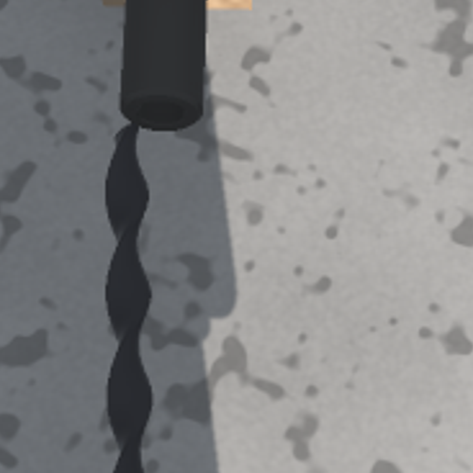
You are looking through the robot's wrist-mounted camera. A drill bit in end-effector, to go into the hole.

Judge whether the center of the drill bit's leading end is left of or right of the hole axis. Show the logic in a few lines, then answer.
Leading end at x=126, y=134, hole at x=161, y=113
Gap along the axis ≈ 1.8 mm
Pushed straight in, it lands at x=127, y=115
Its miss has a component of 33.5 px left
Scale that way ≈ 12.01 px/mm
Offset = 33.5 / 12.01 = 2.8 mm
Answer: Left

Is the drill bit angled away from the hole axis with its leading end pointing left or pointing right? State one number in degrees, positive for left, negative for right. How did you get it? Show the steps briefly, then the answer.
Leading end at x=126, y=134
20 mm back along its center line: x=129, y=349
If it were straight, that would be at x=114, y=354
The difference has a component of 14.6 px right
At about 12.7 px/mm, that's 14.6 / 12.7 = 1.1 mm
Its back end leans asin(1.1 / 20) = 3° that way, so its leading end points left
Answer: 3

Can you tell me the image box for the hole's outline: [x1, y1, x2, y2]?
[137, 101, 184, 125]

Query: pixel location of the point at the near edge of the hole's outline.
x=162, y=101

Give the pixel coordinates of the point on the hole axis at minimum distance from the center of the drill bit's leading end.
x=160, y=132
